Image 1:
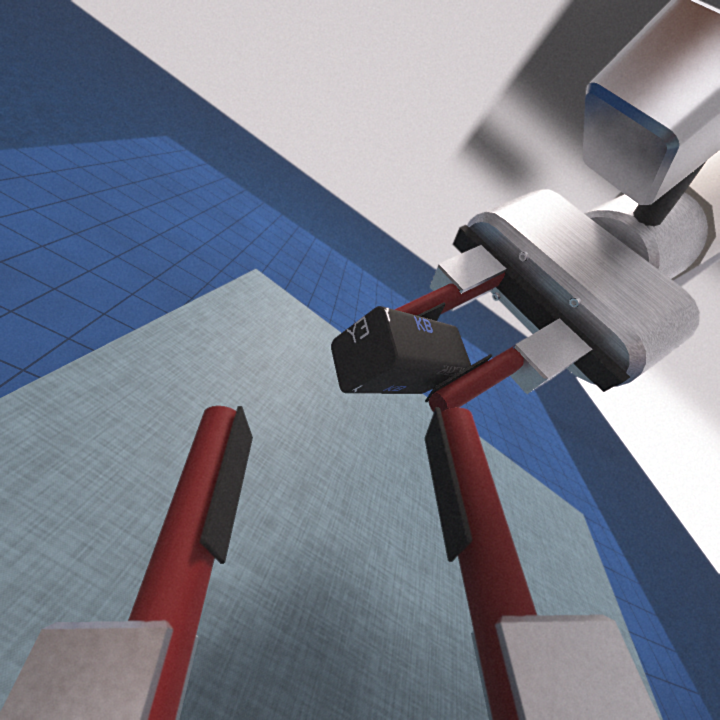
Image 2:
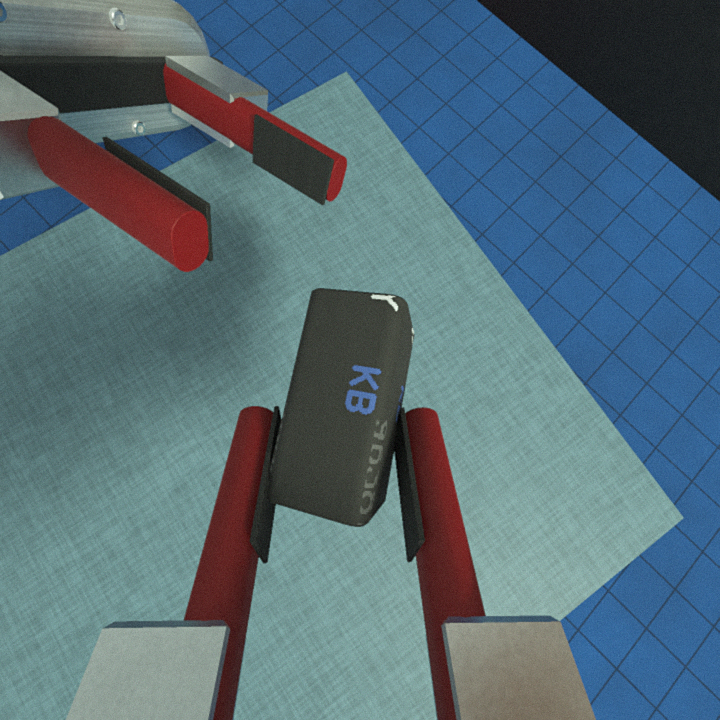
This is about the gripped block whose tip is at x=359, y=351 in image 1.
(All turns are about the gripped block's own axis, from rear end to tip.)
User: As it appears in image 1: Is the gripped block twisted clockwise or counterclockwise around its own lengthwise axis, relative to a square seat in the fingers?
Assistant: Clockwise
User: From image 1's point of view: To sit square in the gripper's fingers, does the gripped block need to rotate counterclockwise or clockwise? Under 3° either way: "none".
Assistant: Counterclockwise
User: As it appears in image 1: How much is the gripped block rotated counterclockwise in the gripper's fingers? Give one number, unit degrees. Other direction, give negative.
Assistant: -16
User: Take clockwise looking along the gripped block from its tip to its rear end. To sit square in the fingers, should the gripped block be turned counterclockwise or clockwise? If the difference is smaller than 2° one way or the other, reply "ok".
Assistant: Counterclockwise
